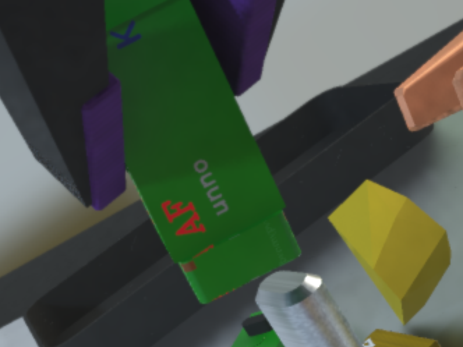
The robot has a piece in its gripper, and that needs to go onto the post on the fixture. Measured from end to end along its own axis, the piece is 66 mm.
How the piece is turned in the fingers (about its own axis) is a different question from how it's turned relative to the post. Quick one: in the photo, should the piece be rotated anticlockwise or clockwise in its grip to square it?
It should be rotated anticlockwise in its grip.
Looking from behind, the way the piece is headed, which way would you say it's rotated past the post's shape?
Clockwise.
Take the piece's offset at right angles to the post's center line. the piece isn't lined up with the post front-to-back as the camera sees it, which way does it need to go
back, away from the camera
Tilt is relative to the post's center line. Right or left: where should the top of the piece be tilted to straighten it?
left
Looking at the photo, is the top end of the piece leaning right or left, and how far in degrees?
Right, 7°
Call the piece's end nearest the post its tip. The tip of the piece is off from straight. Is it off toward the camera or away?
away
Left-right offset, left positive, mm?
5.2 mm
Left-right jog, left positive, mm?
-5.2 mm
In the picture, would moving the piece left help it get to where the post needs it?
No
